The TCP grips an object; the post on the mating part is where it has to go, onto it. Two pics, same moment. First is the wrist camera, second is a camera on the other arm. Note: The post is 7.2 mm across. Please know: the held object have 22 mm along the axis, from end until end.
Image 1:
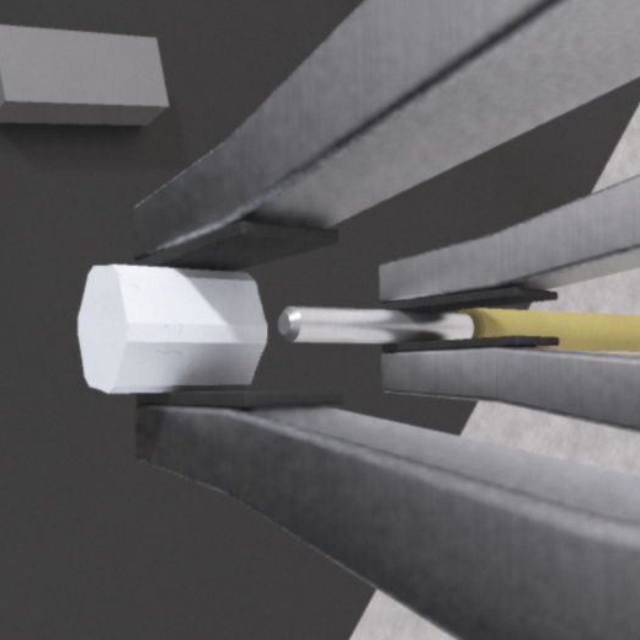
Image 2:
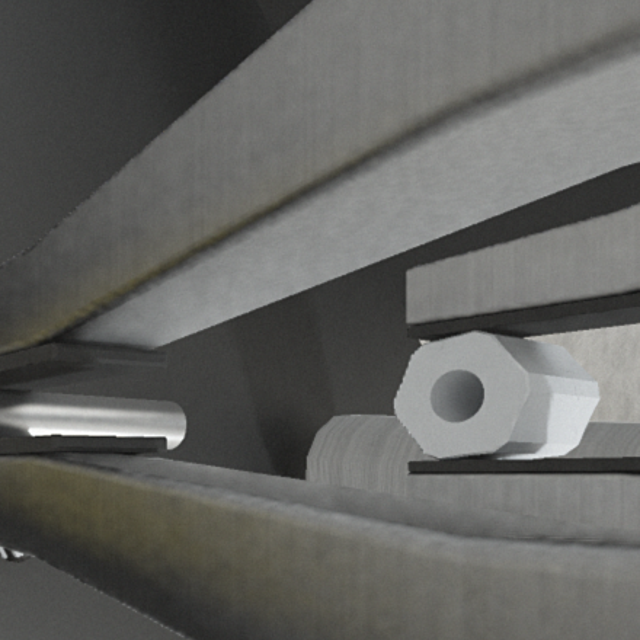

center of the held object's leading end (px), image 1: [233, 330]
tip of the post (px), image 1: [284, 324]
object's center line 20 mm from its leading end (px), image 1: [110, 328]
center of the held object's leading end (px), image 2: [456, 396]
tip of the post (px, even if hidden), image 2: [174, 425]
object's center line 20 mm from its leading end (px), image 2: [524, 402]
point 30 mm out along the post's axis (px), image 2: [298, 431]
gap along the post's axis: 28 mm
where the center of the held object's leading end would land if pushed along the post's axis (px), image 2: [337, 384]
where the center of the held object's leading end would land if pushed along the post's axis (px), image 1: [378, 333]
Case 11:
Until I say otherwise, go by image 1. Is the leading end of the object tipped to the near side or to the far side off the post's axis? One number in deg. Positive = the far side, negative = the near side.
0
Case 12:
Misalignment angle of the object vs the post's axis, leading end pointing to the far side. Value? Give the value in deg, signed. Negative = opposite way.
0
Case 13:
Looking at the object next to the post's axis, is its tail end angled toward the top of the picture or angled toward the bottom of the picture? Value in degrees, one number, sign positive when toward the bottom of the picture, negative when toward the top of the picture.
0
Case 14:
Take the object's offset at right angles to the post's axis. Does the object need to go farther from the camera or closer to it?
Farther from the camera, by 27 mm.
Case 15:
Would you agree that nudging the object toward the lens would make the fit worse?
Yes
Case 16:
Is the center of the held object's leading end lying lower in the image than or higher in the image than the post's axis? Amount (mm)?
lower, 1 mm
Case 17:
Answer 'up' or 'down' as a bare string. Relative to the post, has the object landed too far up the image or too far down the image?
down
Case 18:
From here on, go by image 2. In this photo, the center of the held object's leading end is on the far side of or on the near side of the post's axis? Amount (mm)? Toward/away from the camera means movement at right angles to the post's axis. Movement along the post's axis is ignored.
near side, 26 mm
